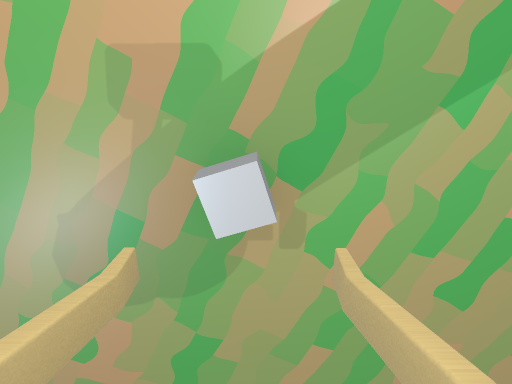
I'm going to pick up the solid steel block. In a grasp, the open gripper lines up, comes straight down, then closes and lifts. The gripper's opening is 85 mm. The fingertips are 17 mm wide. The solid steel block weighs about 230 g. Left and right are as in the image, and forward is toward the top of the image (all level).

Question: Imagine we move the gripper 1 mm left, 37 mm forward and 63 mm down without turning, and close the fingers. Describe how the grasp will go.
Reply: A finger catches its edge, and pushes it aside.

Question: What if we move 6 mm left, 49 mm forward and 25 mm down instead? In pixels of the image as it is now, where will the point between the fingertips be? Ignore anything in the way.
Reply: [223, 141]

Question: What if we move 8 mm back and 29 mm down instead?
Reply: [239, 247]

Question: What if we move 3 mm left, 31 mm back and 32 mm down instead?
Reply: [234, 280]

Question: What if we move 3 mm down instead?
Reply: [235, 260]

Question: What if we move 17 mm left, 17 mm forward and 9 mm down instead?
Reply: [197, 218]

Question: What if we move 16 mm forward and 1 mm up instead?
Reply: [234, 232]

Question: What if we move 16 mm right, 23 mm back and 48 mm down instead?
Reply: [268, 252]
